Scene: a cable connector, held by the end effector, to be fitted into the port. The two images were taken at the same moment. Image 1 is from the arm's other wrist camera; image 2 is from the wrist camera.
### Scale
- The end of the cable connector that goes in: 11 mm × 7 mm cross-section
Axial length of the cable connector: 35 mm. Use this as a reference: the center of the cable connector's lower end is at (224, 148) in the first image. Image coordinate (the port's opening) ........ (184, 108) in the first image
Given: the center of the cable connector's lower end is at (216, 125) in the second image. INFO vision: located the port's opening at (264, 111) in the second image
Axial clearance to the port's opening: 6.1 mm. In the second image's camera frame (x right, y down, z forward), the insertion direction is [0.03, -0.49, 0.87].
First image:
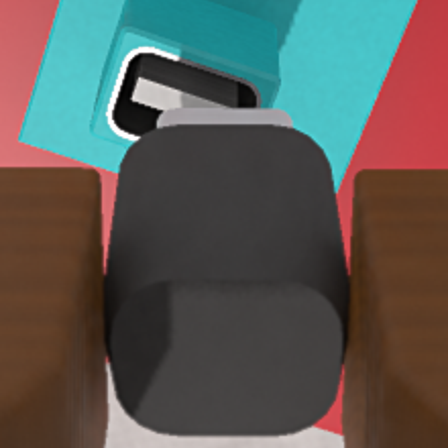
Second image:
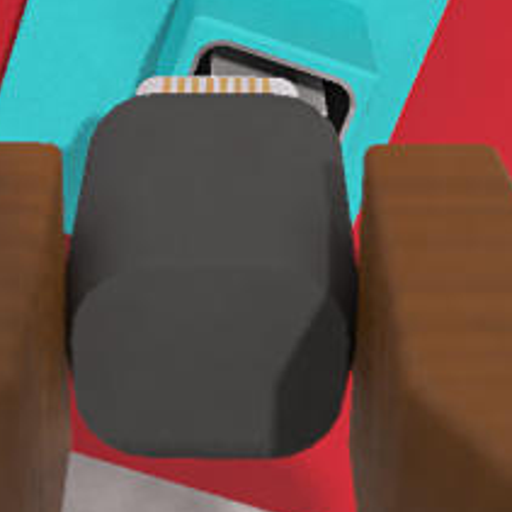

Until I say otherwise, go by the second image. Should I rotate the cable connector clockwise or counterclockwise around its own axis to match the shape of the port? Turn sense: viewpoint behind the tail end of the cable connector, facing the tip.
Clockwise

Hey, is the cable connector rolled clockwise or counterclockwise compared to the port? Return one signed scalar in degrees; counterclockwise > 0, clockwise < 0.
19

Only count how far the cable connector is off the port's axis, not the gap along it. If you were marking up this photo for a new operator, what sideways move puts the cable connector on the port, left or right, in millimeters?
Right, 3 mm

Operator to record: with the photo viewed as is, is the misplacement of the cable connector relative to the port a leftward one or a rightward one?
Leftward

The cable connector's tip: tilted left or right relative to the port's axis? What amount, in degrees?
0 degrees

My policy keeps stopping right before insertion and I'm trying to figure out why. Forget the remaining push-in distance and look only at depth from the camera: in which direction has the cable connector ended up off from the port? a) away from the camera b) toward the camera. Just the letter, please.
b
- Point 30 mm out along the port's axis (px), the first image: (172, 257)
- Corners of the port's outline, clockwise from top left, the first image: (133, 45), (262, 89), (232, 168), (106, 126)
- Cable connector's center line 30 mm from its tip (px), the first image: (225, 319)
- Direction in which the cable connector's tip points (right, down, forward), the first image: [0.02, -0.50, 0.86]
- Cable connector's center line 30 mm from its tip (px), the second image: (210, 319)
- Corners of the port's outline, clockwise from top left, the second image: (206, 38), (358, 89), (320, 182), (172, 133)
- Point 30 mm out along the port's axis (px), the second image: (275, 297)
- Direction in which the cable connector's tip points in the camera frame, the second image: [0.04, -0.48, 0.87]
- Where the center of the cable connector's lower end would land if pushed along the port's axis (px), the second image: (216, 94)
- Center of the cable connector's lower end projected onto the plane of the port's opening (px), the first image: (224, 122)
